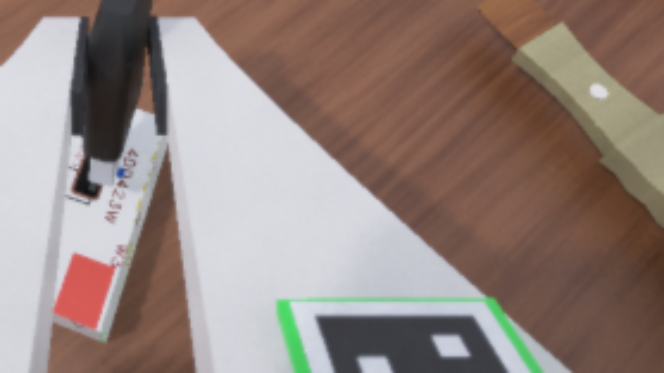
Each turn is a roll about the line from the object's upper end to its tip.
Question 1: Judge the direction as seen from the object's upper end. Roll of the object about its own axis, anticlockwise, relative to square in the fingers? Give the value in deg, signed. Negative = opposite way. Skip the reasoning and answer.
-15

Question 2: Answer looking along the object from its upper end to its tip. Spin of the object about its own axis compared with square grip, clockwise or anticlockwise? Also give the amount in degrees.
15° clockwise

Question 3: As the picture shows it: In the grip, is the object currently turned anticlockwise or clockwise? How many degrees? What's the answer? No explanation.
15° clockwise

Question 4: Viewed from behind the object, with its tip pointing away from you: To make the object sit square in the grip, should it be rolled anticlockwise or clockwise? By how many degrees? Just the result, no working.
15° anticlockwise
